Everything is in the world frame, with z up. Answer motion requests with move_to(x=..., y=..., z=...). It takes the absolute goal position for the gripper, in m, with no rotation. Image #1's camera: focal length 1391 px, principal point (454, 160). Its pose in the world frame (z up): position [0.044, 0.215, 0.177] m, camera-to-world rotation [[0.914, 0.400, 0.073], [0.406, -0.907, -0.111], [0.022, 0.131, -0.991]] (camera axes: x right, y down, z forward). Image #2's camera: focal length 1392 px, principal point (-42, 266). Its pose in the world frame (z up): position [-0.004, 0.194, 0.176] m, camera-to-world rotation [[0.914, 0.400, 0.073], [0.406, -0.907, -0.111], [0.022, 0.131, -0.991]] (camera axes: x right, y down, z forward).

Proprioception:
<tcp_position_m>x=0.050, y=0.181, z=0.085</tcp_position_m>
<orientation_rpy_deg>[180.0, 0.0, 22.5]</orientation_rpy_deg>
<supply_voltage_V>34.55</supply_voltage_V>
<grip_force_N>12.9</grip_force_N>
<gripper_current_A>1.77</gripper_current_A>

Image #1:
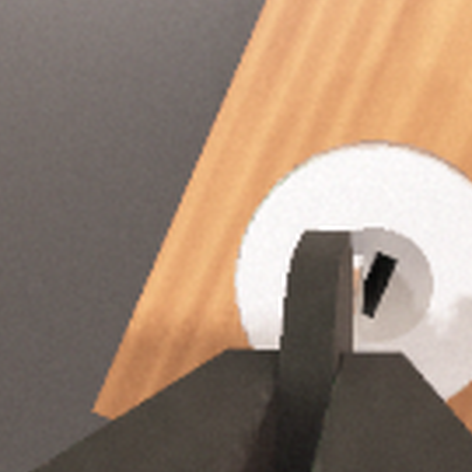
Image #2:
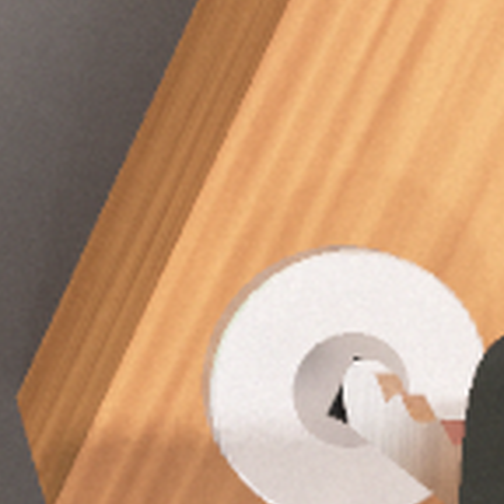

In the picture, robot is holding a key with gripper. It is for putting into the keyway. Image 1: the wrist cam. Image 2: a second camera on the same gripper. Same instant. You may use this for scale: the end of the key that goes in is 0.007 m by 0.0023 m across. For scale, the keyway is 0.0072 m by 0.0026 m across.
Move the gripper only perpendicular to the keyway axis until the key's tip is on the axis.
move_to(x=0.053, y=0.180, z=0.085)
